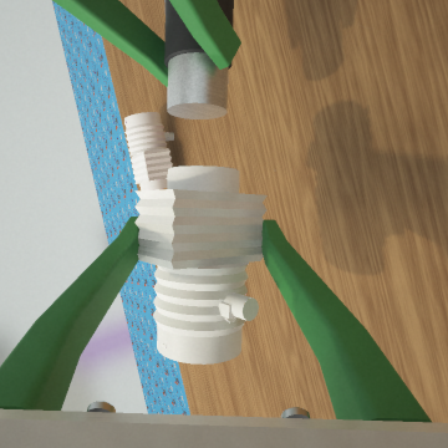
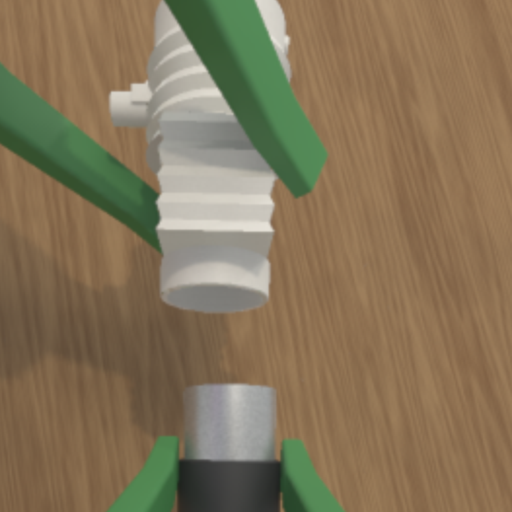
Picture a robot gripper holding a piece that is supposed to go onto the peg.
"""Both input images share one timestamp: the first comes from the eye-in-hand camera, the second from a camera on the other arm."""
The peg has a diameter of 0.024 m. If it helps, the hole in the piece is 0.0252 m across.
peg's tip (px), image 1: (197, 111)
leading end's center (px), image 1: (203, 170)
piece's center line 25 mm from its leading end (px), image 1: (202, 233)
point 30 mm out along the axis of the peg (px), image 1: (195, 187)
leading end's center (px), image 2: (214, 299)
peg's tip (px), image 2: (230, 389)
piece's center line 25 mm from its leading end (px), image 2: (216, 204)
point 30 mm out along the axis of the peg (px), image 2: (232, 274)
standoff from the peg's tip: 23 mm
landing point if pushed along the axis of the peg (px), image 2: (213, 389)
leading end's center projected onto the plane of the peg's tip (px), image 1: (205, 109)
